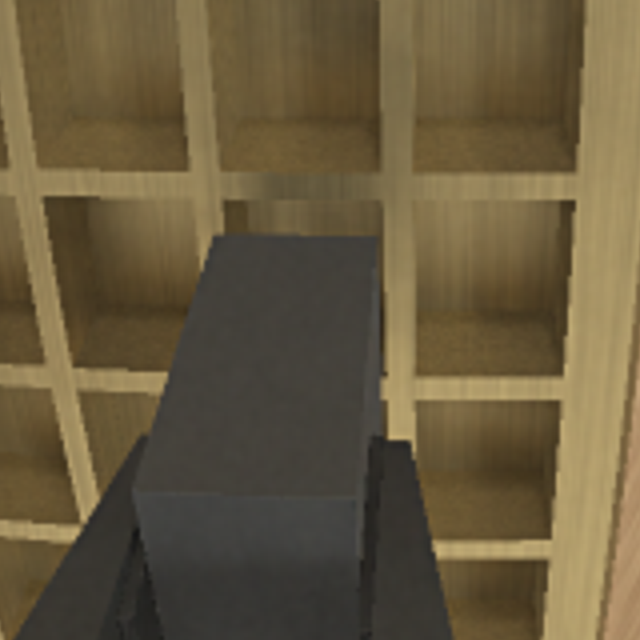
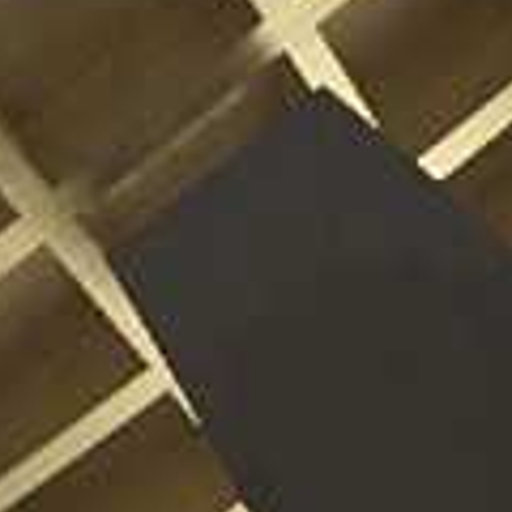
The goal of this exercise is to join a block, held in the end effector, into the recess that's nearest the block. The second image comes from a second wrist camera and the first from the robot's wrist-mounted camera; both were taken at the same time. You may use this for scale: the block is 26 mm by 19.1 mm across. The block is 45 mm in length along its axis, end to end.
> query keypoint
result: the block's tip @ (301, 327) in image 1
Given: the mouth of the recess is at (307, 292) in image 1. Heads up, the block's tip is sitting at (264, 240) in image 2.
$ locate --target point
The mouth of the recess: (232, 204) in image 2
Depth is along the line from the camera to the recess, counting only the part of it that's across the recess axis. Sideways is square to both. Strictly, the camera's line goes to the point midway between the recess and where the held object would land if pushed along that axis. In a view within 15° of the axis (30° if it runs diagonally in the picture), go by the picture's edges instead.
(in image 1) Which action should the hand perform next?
It's lined up and straight, so push it straight in.
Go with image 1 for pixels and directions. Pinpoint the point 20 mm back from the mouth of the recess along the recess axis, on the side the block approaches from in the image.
(289, 386)
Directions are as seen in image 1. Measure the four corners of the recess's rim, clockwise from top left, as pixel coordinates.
(221, 198), (382, 200), (387, 377), (239, 375)
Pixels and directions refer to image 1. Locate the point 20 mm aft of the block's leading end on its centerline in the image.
(283, 431)
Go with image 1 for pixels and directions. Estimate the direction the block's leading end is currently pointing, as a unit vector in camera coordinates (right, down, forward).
[0.00, -0.39, 0.92]
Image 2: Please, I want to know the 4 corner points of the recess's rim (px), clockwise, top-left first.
(73, 218), (285, 48), (377, 193), (178, 346)
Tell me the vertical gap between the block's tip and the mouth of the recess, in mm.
8 mm
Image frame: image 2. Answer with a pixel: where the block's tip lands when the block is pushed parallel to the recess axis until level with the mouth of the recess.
(233, 204)
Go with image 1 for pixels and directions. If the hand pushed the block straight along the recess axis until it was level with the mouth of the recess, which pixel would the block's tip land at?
(307, 291)
